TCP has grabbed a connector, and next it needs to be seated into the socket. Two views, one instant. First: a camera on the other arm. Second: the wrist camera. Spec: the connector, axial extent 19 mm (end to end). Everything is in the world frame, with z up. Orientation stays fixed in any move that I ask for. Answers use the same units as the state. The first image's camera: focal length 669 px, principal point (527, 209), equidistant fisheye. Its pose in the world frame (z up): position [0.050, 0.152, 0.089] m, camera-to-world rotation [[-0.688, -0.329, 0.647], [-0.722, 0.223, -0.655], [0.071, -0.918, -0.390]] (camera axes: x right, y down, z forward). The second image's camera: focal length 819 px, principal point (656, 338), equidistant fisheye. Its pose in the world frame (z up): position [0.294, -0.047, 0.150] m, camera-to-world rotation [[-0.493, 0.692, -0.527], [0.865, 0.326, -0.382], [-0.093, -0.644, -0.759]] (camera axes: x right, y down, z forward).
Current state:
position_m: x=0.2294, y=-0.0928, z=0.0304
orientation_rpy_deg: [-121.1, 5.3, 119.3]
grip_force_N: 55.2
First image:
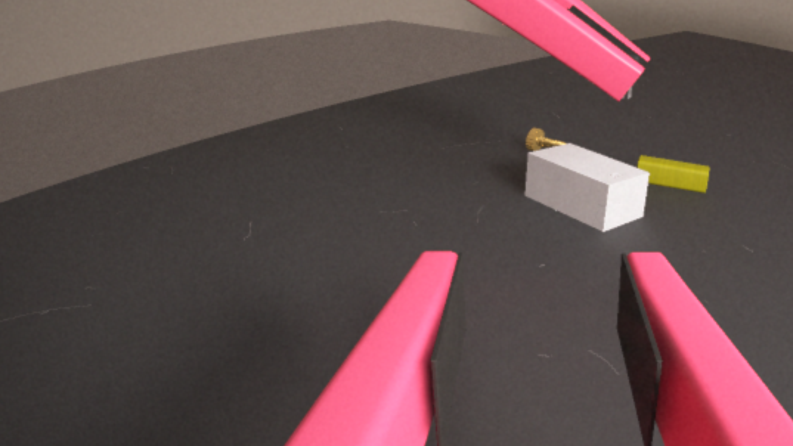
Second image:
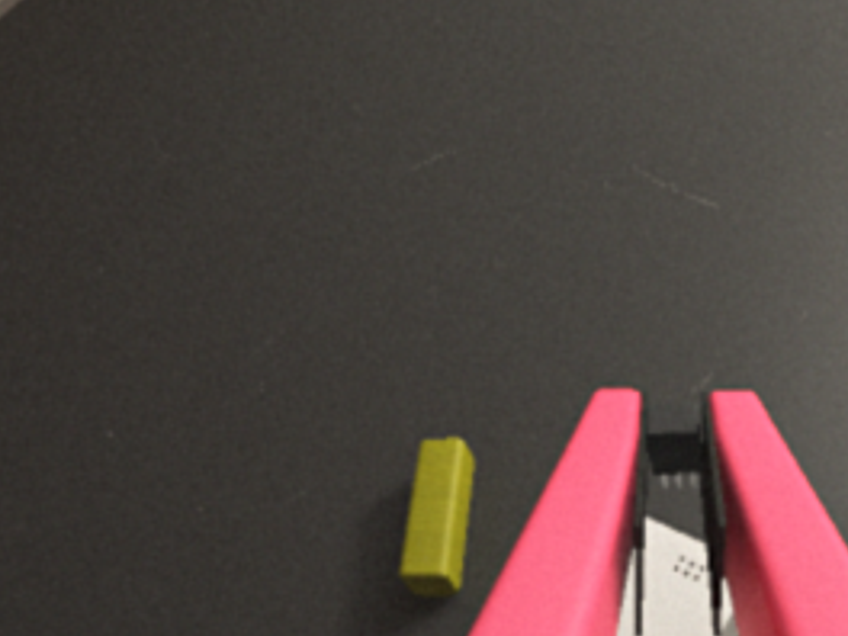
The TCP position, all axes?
x=0.2294, y=-0.0928, z=0.0304
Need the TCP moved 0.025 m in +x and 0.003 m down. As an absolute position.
x=0.2544, y=-0.0928, z=0.0274
